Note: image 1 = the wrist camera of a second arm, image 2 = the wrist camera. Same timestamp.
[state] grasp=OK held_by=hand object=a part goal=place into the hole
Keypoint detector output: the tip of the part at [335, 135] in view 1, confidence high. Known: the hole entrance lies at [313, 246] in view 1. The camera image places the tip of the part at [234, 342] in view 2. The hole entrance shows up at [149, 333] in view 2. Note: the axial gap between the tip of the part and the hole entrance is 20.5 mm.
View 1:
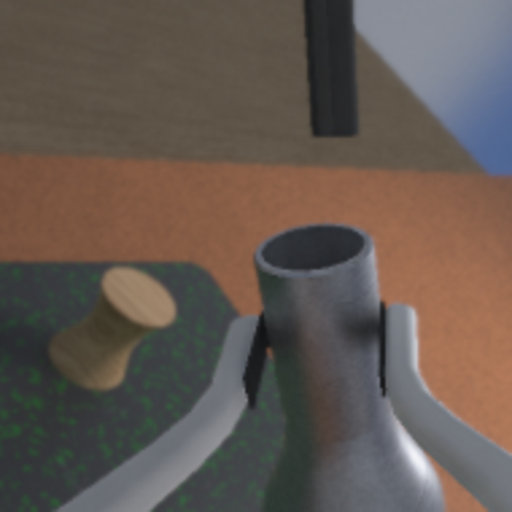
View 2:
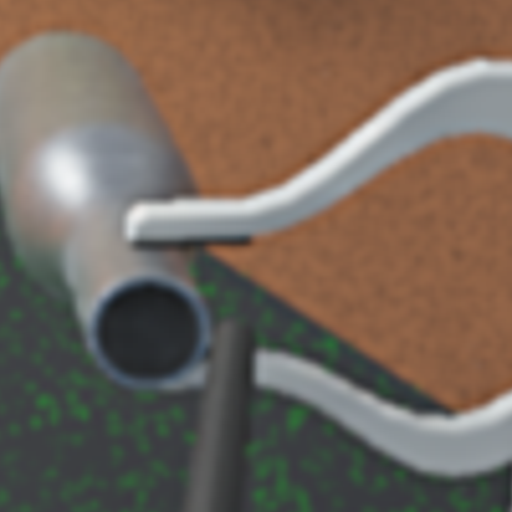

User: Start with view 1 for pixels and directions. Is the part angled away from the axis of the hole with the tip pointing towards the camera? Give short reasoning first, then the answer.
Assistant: If it were straight, the part would be seen about 72° from end-on
It's seen about 85° from end-on
Its rear end leans 85 - 72 = 13° away from the camera, so its tip points towards the camera
So: yes

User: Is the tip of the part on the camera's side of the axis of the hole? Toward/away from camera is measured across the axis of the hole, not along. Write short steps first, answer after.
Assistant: View 1: tip at [335, 135], hole at [313, 246]
View 2: tip at [234, 342], hole at [149, 333]
Let g be the gap along the axis, d the offset away from view 1's camera, and s the offset to the right in view 1
s ≈ 5.2 mm
In view 1 it looks 14.3 mm out along the axis: 0.9 g + 0.43 d - 0.01 s = 14.3
In view 2 it looks 10.5 mm across the axis (right is positive): -0.99 d + 0.16 s = 10.5
Solving: g = 20.6 mm, d = -9.8 mm
So: yes

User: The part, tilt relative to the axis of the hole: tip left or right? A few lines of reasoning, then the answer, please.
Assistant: Tip at [335, 135]
10 mm back along its center line: [331, 58]
If it were straight, that would be at [326, 60]
The difference has a component of 6.1 px right
At about 7.85 px/mm, that's 6.1 / 7.85 = 0.8 mm
Its rear end leans asin(0.8 / 10) = 5° that way, so its tip points left
So: left

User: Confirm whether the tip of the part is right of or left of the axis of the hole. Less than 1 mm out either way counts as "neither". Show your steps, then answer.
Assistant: Tip at [335, 135], hole at [313, 246]
Gap along the axis ≈ 20.5 mm
Pushed straight in, it lands at [352, 270]
Its miss has a component of 35.4 px right
Scale that way ≈ 6.78 px/mm
Offset = 35.4 / 6.78 = 5.2 mm
So: right
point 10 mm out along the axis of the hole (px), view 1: [304, 186]
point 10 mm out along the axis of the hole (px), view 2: [159, 359]
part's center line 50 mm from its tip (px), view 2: [215, 494]
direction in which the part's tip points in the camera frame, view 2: [-0.09, -0.49, 0.87]
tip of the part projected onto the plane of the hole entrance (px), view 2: [209, 289]
